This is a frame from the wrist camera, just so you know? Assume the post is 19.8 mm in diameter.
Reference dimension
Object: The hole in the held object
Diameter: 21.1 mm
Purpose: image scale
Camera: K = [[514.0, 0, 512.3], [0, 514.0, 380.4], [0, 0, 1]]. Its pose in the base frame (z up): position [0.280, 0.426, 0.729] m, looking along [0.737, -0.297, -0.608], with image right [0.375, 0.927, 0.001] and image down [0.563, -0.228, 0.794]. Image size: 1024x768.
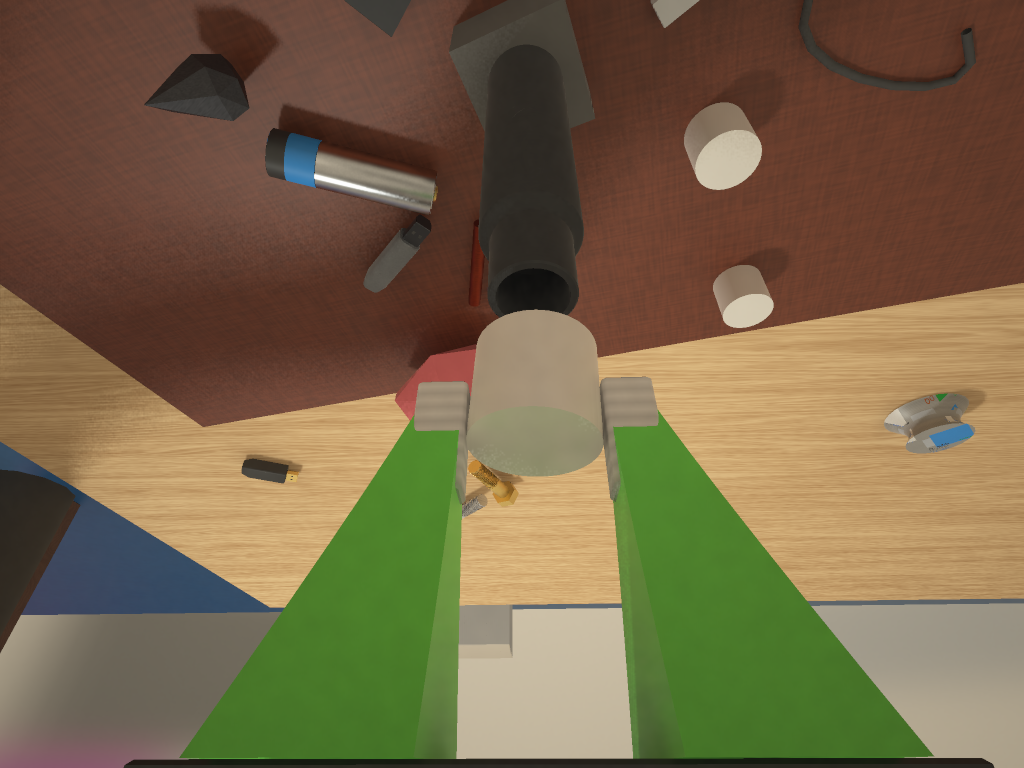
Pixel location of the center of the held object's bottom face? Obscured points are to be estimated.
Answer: (536, 351)
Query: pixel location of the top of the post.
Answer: (533, 297)
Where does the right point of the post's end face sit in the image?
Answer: (579, 295)
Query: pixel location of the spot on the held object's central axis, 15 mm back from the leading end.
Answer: (534, 413)
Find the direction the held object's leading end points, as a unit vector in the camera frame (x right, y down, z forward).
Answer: [0.04, -0.79, 0.61]
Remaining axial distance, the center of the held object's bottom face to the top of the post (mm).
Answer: 15 mm
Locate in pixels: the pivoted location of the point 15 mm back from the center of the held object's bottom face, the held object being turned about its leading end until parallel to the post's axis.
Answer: (538, 413)
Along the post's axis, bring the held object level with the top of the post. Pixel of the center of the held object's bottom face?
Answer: (534, 300)
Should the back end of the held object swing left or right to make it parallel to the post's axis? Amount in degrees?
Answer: 3° right
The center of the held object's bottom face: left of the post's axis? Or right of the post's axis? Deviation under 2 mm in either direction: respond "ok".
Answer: ok
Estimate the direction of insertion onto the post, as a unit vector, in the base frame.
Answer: [0.00, 0.00, -1.00]
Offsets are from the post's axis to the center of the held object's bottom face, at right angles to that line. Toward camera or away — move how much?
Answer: 1 mm toward the camera.
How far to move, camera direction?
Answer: 1 mm toward the camera.
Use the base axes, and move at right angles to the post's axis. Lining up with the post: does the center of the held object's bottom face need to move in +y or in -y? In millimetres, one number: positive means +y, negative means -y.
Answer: 0
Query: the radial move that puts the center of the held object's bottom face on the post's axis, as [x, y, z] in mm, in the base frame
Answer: [-0.9, 0.1, 0.0]
